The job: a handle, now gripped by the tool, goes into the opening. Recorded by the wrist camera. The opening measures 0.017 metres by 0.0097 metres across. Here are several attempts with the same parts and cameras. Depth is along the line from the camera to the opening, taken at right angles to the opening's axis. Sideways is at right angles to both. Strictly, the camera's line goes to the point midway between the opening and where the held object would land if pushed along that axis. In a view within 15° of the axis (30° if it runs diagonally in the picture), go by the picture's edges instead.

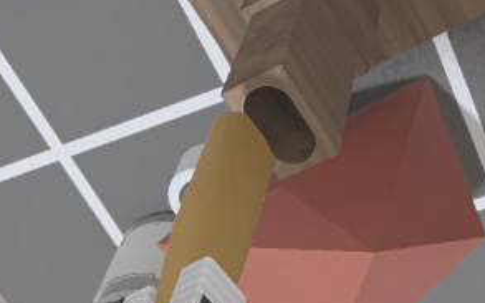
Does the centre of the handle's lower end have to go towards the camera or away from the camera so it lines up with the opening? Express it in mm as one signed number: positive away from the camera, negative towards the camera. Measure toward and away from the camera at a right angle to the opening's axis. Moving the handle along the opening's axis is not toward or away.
2.7
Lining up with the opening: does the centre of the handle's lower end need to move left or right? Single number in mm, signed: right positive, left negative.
5.1
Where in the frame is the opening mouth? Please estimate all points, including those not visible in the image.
(279, 126)
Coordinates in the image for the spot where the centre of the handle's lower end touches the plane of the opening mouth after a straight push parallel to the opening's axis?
(257, 104)
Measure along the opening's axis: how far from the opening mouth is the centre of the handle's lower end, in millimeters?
10.1 mm

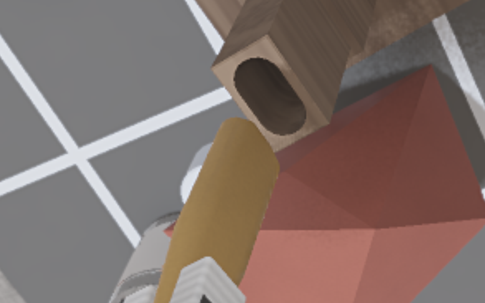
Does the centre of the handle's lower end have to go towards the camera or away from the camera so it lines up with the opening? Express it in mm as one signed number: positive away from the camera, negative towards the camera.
0.0
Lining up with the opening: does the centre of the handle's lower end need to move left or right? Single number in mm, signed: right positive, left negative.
0.0
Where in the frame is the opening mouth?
(270, 97)
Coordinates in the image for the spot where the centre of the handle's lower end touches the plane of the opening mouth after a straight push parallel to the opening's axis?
(270, 97)
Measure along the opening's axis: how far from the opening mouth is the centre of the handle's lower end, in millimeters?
16.5 mm
